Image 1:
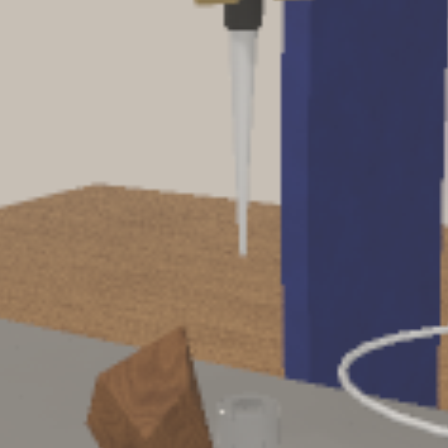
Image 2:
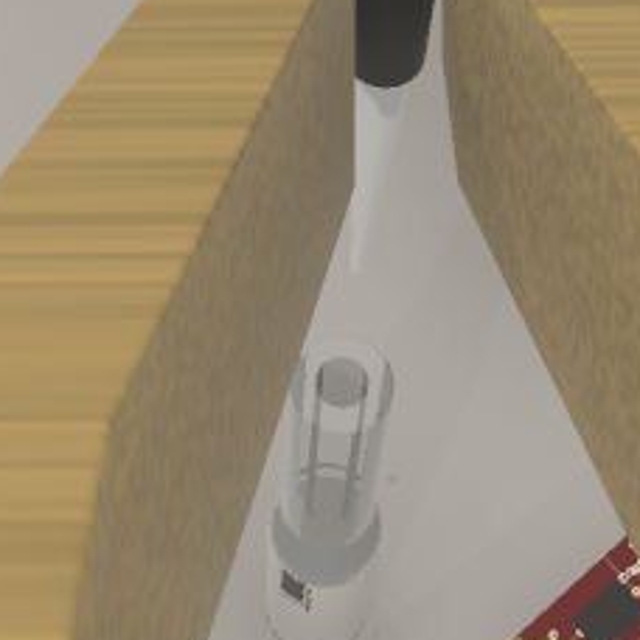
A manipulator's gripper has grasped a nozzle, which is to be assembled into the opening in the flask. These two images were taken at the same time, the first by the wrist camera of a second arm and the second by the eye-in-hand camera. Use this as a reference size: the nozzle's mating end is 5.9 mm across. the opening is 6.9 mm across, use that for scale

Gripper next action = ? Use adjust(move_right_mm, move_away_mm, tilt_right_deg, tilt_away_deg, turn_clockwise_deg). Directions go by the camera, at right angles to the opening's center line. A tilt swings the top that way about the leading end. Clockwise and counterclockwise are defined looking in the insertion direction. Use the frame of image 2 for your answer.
adjust(-0.2, -0.2, 0, 0, 0)

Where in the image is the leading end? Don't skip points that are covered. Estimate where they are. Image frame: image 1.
(243, 254)

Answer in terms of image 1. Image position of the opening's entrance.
(247, 403)

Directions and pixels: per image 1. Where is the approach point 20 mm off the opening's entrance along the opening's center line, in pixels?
(244, 314)

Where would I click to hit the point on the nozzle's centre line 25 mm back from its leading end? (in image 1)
(242, 136)

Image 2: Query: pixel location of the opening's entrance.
(342, 382)

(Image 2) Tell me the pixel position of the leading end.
(356, 271)

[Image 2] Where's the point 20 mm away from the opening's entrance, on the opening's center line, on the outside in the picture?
(349, 318)

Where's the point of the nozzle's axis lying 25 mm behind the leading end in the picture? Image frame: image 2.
(369, 167)

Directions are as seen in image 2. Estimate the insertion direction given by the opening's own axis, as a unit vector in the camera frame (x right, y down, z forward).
[-0.05, 0.56, 0.83]

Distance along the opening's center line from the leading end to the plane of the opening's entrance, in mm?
33 mm

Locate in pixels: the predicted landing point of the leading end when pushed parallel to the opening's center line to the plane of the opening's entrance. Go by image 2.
(343, 381)

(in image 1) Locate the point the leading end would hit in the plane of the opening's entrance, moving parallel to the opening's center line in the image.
(247, 403)
